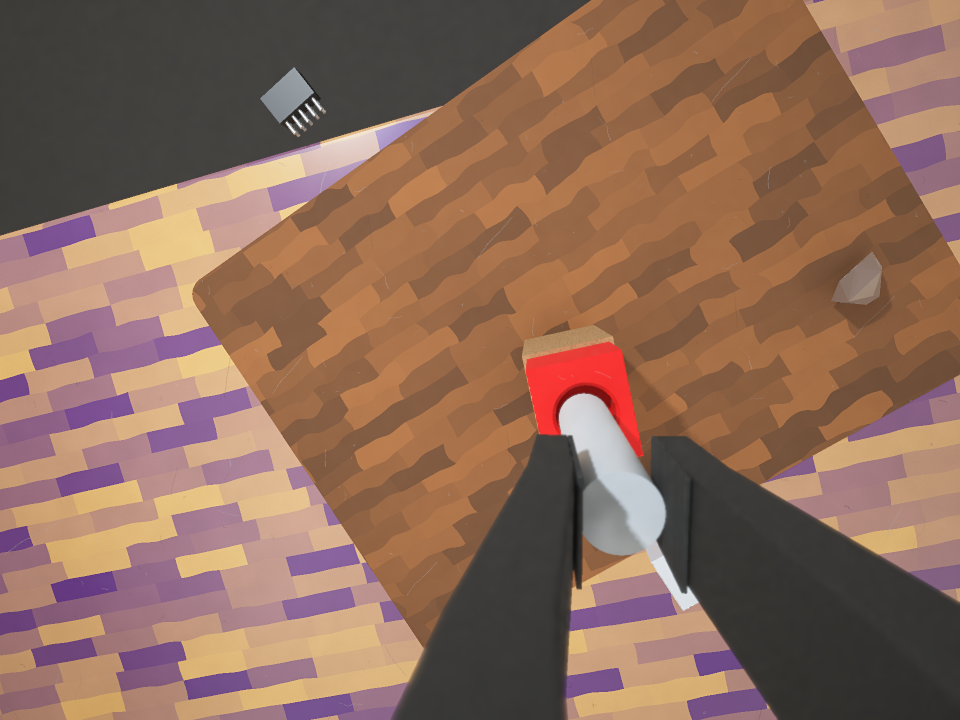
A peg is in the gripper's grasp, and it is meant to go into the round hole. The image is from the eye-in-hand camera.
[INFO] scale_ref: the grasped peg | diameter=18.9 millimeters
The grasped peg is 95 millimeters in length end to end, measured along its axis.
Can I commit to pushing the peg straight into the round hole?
Yes. It's lined up and straight, so push it straight in.
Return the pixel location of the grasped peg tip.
x=584, y=418
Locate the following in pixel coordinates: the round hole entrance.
x=586, y=415
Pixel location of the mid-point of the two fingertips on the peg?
x=610, y=480
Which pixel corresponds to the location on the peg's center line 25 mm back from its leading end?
x=590, y=434
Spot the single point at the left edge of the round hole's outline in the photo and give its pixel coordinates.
x=555, y=415
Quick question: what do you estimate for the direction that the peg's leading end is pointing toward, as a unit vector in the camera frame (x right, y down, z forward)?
[0.10, -0.11, 0.99]
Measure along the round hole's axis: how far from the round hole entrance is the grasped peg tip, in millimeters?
Can't tell exactly when looking along the axis: probably 0 to 11 mm. A side view would help.
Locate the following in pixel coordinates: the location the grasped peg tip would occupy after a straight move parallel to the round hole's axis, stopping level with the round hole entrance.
x=583, y=415
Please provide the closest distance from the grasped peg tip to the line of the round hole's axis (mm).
1.3
